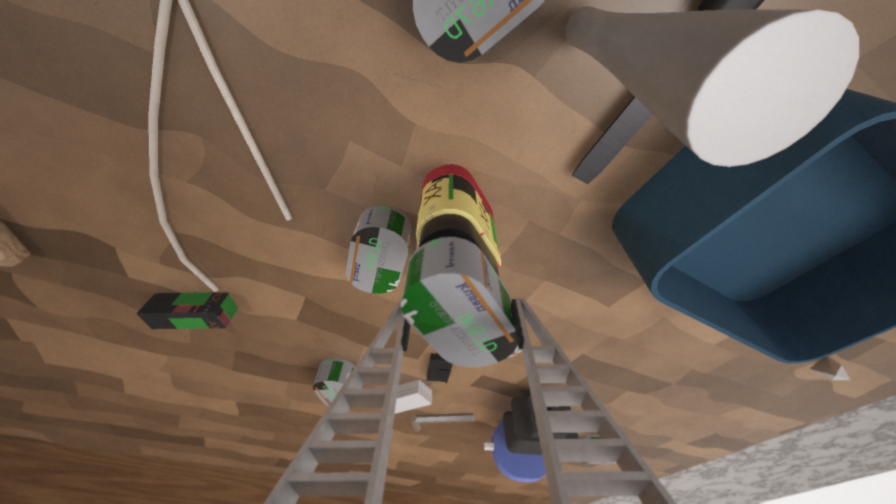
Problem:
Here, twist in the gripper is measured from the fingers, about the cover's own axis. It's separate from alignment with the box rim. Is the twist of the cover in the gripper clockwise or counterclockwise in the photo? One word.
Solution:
counterclockwise

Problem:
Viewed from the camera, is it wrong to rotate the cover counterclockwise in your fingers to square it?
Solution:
Yes

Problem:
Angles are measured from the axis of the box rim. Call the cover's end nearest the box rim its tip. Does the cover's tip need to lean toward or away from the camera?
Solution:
It needs to lean toward the camera.

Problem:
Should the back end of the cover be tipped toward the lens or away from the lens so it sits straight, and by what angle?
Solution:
Away from the lens, 4°

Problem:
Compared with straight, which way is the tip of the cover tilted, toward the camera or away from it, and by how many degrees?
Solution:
Away from the camera, 4°
